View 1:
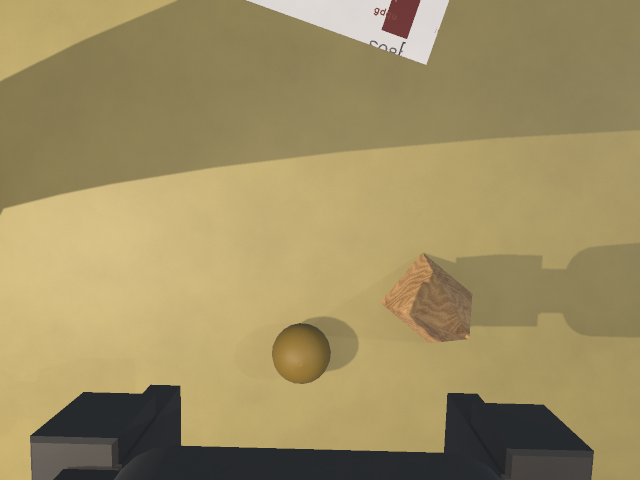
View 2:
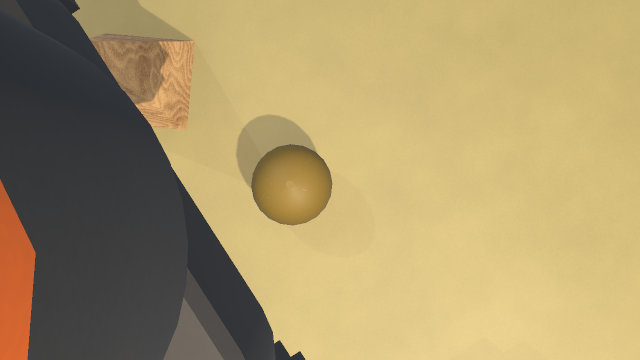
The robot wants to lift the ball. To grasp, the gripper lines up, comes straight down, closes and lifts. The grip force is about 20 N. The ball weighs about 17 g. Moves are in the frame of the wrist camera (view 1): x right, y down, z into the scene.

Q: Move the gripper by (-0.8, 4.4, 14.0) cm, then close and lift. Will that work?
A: No

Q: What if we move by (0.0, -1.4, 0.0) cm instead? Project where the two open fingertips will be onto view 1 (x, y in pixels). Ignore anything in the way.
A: (181, 372) and (445, 379)

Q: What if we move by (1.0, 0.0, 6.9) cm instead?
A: (248, 358) and (425, 363)
